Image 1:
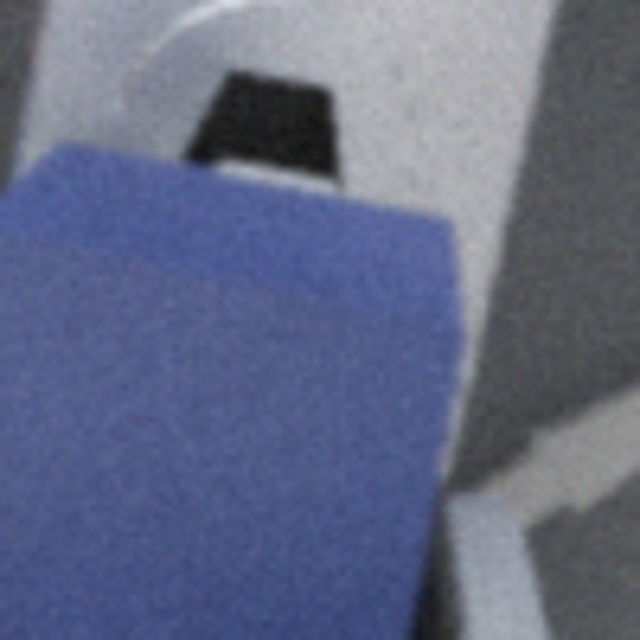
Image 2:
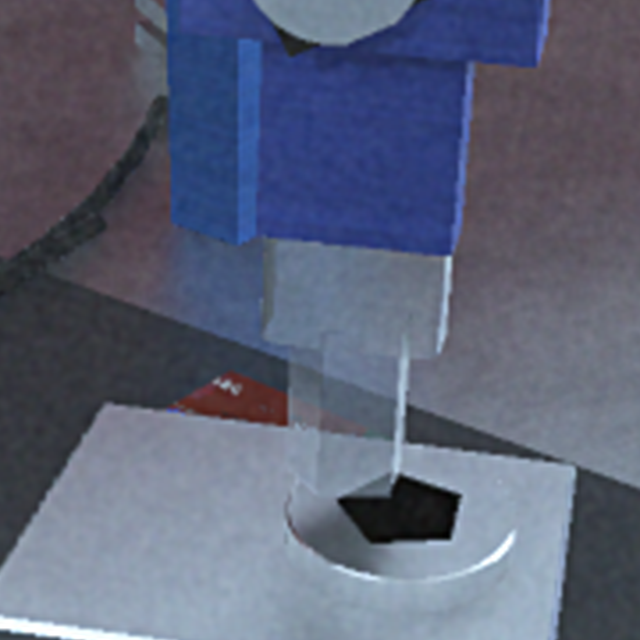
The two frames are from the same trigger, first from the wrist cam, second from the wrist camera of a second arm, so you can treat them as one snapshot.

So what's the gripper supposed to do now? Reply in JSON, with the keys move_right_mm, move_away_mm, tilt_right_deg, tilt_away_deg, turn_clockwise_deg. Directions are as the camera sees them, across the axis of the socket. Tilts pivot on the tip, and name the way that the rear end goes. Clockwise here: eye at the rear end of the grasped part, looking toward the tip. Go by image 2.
{"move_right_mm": 9.1, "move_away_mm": 0.9, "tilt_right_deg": -1, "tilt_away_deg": -9, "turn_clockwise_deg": 1}
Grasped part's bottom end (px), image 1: [274, 235]
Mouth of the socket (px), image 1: [267, 147]
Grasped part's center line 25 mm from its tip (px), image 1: [254, 302]
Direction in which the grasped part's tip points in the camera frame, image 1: [0.15, -0.15, 0.98]
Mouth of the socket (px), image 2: [402, 509]
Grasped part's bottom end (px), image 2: [346, 475]
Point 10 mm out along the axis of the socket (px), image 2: [405, 456]
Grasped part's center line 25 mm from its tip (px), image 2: [355, 324]
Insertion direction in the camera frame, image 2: [-0.08, 0.85, 0.52]
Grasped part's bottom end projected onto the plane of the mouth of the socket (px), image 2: [344, 509]
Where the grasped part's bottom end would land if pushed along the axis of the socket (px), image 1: [270, 219]
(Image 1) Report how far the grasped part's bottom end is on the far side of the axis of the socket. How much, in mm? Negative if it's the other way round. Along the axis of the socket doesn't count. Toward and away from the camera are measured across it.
8.9
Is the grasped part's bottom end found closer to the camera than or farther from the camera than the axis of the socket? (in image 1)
Farther
